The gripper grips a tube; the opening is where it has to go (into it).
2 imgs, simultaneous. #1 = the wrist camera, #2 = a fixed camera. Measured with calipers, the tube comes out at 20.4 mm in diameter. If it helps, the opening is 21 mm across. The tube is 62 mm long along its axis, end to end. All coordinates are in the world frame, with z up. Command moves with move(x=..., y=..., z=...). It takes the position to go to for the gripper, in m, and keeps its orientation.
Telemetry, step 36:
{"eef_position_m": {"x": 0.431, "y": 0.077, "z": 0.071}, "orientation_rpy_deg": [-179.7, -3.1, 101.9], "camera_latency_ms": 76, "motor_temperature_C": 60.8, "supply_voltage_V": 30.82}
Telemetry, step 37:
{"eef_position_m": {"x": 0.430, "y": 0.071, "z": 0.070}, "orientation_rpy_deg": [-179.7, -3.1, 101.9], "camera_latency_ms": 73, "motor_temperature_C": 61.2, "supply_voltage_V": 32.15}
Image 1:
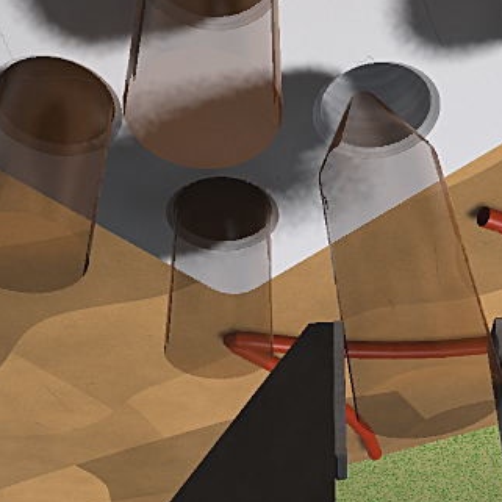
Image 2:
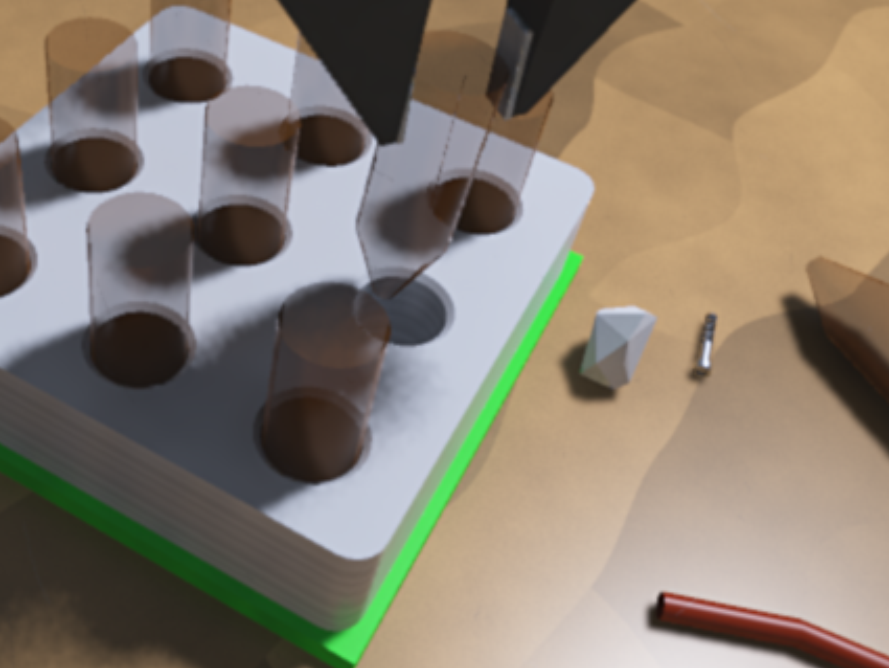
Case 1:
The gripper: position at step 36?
{"x": 0.431, "y": 0.077, "z": 0.071}
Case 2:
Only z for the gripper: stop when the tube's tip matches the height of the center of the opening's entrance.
move(x=0.430, y=0.071, z=0.069)
